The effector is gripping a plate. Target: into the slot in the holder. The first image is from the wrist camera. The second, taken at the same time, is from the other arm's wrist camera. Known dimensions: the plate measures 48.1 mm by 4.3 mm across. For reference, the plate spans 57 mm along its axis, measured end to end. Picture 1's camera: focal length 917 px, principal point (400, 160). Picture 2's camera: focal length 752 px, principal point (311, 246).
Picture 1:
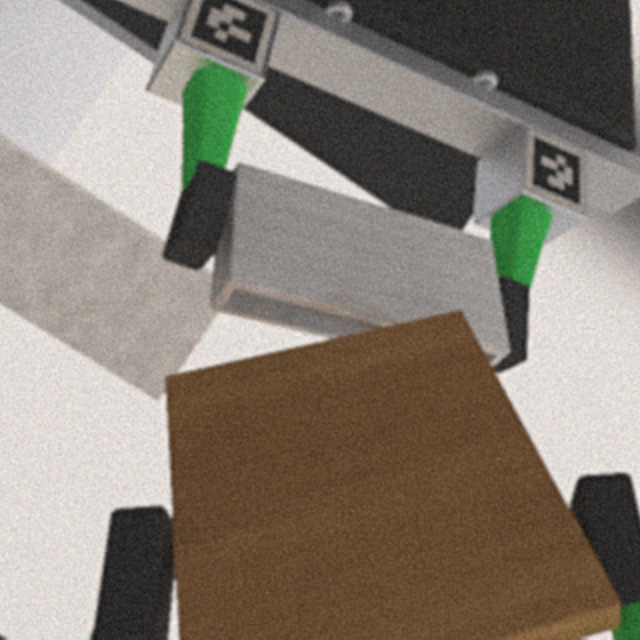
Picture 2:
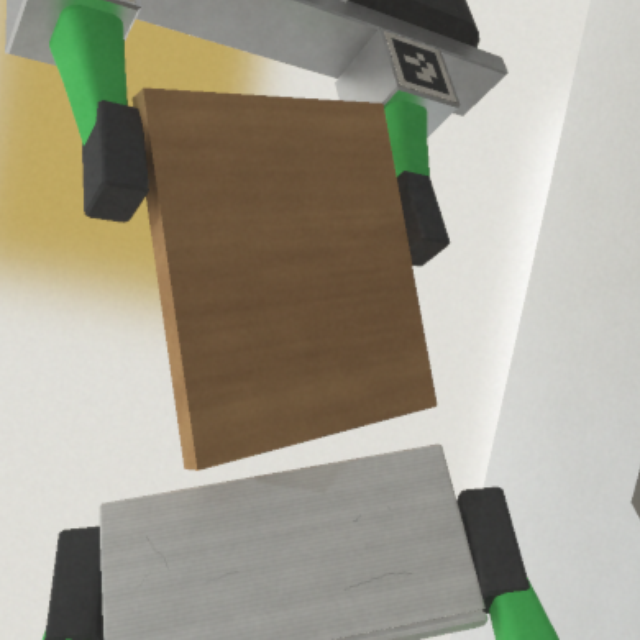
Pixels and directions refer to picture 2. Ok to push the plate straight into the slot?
Not yet. Swing the plate's back end 23° away from the camera, pivoting on its leading end. Turn it 30° clockwise, as seen from its back end. Move the plate 8.9 mm left and 0.6 mm towards the camera. Then guide it straight in.

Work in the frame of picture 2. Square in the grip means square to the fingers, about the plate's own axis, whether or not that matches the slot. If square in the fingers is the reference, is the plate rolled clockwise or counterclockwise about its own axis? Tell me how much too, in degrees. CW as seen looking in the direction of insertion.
2° counterclockwise
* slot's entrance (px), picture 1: (367, 332)
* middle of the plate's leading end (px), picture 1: (319, 351)
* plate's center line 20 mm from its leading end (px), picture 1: (344, 438)
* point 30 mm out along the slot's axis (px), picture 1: (375, 509)
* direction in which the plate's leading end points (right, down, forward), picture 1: [-0.26, -0.44, 0.86]
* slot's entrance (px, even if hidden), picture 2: (274, 479)
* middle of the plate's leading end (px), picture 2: (324, 435)
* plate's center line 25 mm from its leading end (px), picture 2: (299, 283)
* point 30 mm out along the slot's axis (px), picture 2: (249, 308)
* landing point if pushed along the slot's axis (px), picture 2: (330, 469)
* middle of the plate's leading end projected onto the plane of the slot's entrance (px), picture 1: (318, 321)

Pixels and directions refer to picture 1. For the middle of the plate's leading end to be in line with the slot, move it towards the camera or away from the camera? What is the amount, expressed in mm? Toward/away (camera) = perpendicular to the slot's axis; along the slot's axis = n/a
4.0 mm away

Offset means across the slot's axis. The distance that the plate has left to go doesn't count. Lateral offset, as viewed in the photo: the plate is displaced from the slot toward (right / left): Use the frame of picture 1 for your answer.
Left
